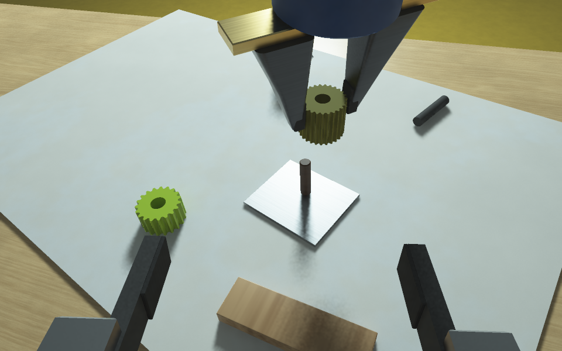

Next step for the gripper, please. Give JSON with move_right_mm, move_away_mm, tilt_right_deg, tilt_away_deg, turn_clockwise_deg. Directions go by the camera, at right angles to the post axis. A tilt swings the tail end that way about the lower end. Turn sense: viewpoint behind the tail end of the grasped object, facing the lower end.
{"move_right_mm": -10.5, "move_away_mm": 0.1, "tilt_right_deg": -2, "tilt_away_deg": 3, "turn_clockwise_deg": 0}

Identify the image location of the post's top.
[305, 161]

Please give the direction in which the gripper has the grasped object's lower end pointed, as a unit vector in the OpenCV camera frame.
[0.04, 0.67, 0.74]

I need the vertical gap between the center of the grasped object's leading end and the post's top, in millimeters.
28

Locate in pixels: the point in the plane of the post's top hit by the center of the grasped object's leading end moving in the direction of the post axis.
[320, 161]

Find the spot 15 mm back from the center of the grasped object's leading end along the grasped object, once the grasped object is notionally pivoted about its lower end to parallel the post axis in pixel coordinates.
[321, 109]

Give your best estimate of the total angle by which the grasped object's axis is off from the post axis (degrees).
3.4
